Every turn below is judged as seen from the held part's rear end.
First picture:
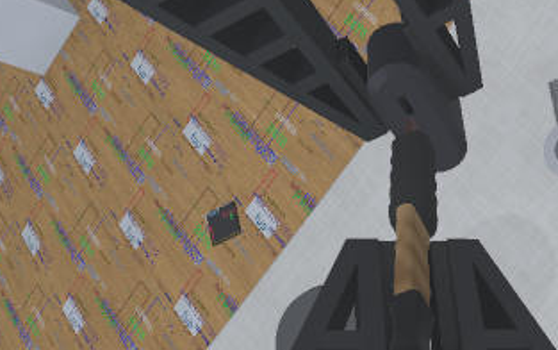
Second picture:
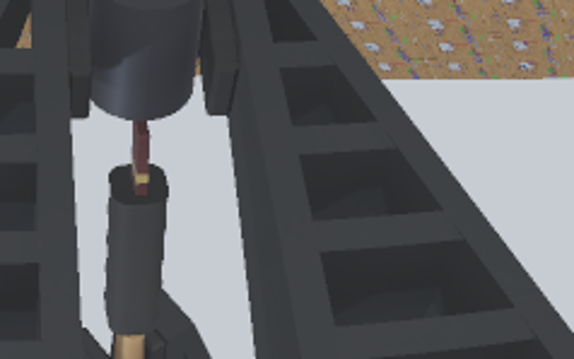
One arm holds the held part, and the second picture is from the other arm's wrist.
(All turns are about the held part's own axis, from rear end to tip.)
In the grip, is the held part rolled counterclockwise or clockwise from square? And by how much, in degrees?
Counterclockwise, 28°
